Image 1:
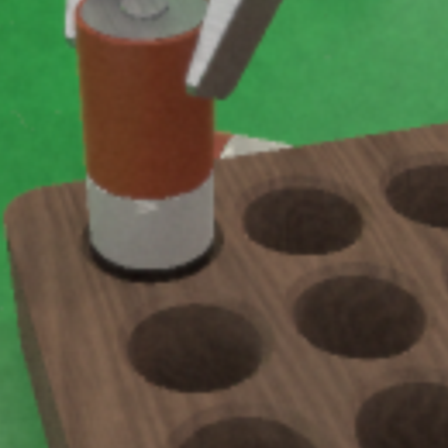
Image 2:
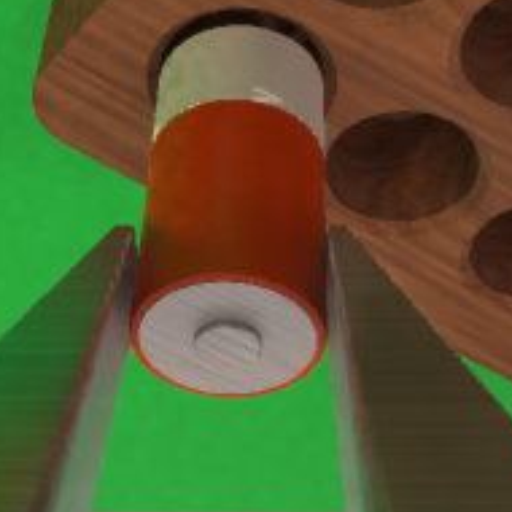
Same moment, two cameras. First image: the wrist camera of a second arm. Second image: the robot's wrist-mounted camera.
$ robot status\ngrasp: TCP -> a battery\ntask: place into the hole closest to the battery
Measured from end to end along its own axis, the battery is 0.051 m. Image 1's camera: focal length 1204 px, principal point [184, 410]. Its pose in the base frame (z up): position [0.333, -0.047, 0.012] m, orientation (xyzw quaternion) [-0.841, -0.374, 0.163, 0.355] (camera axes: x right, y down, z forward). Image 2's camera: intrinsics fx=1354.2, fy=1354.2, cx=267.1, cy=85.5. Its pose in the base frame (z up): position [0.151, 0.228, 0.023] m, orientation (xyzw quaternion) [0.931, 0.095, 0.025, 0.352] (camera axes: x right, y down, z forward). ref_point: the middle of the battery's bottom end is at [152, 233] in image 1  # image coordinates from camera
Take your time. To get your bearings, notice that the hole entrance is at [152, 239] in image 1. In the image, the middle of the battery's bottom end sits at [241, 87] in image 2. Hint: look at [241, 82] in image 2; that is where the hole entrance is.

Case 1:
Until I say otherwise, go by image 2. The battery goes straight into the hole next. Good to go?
Yes. It's lined up and straight, so guide it straight in.

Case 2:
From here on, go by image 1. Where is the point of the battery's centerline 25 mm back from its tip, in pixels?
[148, 129]

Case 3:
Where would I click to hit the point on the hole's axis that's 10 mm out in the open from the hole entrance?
[150, 199]

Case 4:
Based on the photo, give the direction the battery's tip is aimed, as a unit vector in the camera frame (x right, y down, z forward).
[0.01, 0.72, 0.70]

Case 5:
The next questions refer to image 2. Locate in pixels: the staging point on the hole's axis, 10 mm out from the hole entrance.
[239, 125]

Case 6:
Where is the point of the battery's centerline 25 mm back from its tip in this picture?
[235, 202]

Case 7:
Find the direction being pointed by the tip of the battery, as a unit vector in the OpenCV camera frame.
[0.02, -0.66, 0.75]

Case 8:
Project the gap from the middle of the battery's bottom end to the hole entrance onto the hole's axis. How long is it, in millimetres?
1 mm

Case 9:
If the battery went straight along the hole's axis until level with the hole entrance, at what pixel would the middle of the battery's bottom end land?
[241, 82]

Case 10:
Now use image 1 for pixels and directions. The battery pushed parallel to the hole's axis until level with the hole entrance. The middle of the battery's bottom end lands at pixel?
[152, 238]
